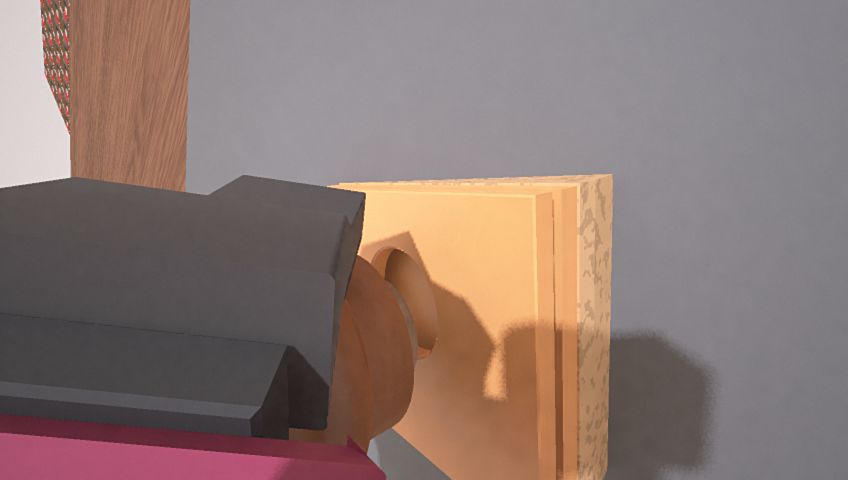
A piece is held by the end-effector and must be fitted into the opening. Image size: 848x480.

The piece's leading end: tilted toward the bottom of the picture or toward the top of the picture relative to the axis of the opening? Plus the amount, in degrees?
down, 2.2°
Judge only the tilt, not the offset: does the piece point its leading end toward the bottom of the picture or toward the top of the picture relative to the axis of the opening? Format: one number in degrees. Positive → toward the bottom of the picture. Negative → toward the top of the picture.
2.2
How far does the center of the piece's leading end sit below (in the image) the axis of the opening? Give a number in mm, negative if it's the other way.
4.8
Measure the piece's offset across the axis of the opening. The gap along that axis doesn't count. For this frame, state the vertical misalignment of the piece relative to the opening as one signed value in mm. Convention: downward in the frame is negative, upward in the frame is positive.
-4.8 mm
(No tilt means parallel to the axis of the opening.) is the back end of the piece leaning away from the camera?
no
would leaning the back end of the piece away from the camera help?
yes
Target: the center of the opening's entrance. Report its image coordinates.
(399, 303)
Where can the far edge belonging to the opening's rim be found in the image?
(375, 313)
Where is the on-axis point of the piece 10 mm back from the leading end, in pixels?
(349, 341)
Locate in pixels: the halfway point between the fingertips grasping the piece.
(303, 333)
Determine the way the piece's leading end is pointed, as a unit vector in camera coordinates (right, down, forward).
[0.72, -0.13, 0.68]
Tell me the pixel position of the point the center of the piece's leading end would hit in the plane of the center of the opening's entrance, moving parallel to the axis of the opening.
(403, 320)
